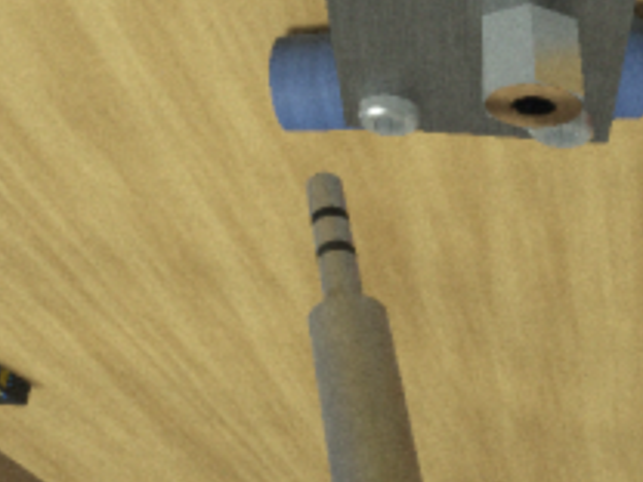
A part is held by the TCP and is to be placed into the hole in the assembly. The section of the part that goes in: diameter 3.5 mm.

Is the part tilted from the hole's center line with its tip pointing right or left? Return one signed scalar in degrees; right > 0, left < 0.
-12.5
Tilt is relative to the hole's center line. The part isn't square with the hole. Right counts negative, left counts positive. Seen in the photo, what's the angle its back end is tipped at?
-12.5°
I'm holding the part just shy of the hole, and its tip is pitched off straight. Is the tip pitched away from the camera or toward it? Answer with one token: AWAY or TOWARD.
AWAY
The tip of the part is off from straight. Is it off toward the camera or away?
away
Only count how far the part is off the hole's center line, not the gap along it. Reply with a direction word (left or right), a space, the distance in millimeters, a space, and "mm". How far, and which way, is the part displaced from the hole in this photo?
left 19.7 mm
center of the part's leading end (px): (322, 180)
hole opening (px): (533, 105)
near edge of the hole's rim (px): (534, 95)
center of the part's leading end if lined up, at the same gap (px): (540, 212)
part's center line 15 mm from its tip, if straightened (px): (313, 346)
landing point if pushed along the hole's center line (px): (328, 78)
